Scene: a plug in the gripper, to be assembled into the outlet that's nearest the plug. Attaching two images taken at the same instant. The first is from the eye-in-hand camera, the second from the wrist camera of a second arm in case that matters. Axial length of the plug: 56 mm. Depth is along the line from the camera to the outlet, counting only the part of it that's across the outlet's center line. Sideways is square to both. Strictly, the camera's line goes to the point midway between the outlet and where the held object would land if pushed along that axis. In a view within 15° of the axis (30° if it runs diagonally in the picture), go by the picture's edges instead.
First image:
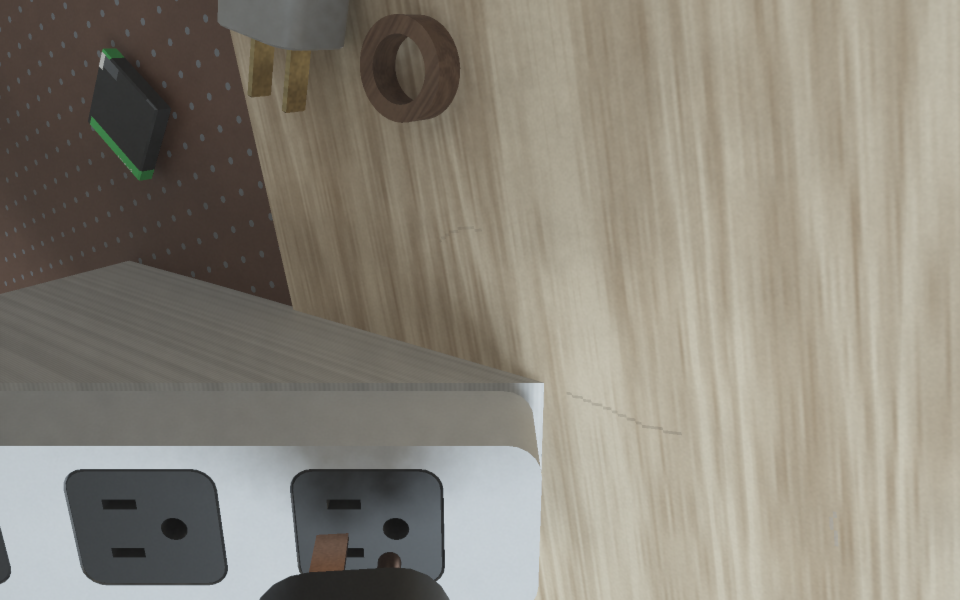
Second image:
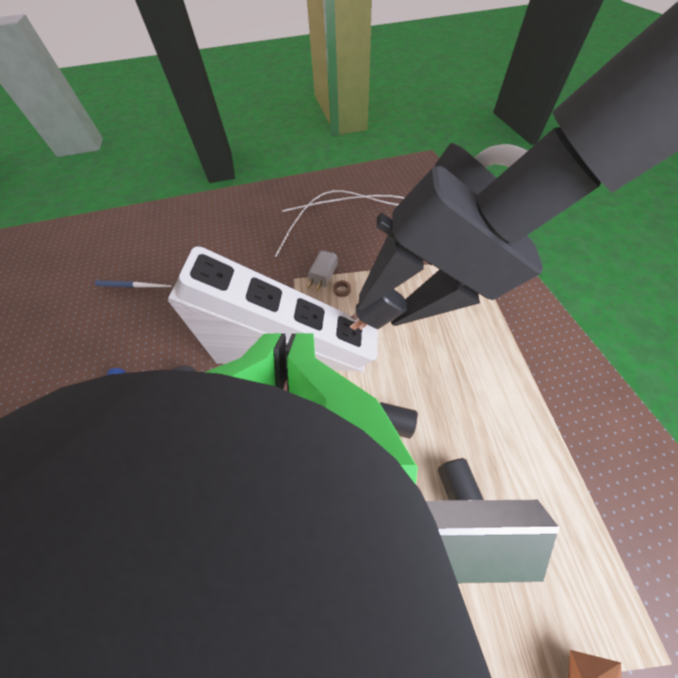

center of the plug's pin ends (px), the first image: (360, 562)
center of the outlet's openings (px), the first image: (369, 529)
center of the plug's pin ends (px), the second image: (356, 325)
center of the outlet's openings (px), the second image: (349, 331)
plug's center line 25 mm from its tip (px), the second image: (372, 313)
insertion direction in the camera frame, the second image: [-0.53, 0.41, 0.74]
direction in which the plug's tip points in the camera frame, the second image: [-0.62, 0.45, 0.65]
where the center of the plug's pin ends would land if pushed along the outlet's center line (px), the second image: (349, 330)
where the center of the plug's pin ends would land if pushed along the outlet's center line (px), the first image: (368, 524)
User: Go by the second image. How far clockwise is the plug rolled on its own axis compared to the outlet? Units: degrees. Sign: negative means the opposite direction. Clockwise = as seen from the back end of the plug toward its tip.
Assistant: 0
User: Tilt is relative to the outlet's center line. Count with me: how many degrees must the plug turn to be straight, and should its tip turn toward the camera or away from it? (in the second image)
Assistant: 7 degrees, away from the camera.
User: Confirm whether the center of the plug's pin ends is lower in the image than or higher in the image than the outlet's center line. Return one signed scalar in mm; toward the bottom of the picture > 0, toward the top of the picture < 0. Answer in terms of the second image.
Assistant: -0.7
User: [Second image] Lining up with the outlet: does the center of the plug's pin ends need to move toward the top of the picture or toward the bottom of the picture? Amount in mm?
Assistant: 0.7 mm down
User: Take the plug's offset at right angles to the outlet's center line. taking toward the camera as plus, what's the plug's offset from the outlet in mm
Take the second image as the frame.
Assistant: -0.9 mm
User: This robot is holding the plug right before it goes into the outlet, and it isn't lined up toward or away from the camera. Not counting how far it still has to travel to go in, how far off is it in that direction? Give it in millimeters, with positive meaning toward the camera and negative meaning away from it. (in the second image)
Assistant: -0.9 mm
